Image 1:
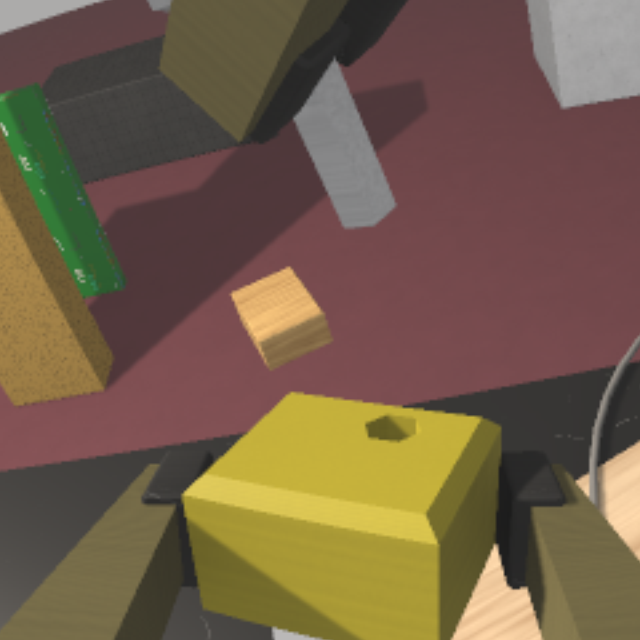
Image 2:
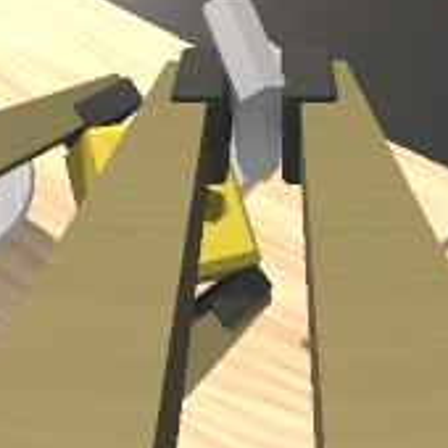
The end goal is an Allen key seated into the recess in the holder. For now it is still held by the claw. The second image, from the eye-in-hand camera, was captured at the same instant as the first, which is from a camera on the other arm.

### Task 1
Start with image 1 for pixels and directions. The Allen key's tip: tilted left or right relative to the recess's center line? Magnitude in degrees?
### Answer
right, 17 degrees
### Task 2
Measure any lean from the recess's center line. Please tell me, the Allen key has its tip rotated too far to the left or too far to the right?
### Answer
Too far to the right.
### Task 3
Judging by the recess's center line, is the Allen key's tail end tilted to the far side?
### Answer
no
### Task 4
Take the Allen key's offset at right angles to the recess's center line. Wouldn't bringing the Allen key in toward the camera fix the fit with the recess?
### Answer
No
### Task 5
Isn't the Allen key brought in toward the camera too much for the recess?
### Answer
Yes
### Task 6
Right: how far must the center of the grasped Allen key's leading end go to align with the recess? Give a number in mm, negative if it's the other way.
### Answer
1.8
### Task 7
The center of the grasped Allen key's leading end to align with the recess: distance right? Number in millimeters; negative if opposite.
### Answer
1.8
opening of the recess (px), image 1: (392, 427)
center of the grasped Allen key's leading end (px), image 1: (368, 211)
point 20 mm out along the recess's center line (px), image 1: (386, 274)
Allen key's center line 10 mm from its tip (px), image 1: (335, 136)
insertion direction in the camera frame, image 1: [0.04, 0.93, 0.35]
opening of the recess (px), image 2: (212, 206)
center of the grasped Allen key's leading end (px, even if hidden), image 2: (258, 162)
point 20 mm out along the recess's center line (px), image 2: (259, 174)
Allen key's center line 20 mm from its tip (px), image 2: (256, 111)
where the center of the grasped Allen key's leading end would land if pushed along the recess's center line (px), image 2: (190, 210)
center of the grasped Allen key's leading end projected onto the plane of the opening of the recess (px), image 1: (378, 444)
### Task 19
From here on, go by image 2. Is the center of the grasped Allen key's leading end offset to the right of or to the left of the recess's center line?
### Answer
left
